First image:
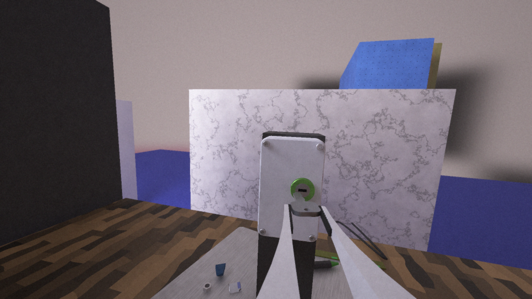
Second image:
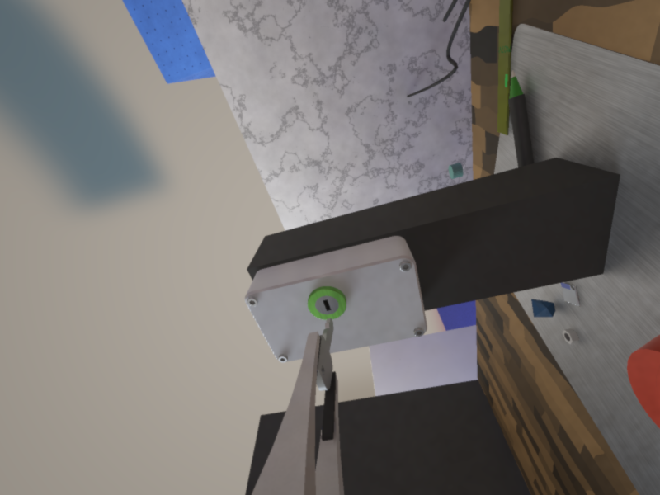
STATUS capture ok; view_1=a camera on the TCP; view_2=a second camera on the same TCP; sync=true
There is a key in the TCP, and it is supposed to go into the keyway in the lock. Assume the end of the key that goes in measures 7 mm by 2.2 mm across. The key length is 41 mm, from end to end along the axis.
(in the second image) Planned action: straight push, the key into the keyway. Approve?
Not yet. Tilt the key's tail end 6 degrees to the right and 8 degrees further from the camera, pivoting on its tip. Shift the key 2.4 mm to the left and 4.8 mm nearer to the camera. Then push it straight in.
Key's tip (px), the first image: [296, 193]
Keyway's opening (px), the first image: [302, 190]
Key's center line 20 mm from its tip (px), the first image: [301, 202]
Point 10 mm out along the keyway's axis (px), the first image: [303, 194]
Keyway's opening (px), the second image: [327, 305]
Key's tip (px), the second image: [330, 320]
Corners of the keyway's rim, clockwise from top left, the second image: [322, 300], [327, 299], [331, 309], [326, 310]
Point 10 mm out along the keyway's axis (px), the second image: [326, 317]
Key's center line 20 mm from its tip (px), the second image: [325, 344]
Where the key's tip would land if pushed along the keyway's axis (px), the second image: [330, 312]
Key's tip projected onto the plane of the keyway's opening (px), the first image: [296, 190]

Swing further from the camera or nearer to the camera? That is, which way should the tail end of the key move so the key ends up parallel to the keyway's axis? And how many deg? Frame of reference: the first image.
1 degree further

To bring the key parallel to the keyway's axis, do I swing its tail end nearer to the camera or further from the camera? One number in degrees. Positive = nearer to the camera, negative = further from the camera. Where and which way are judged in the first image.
-1
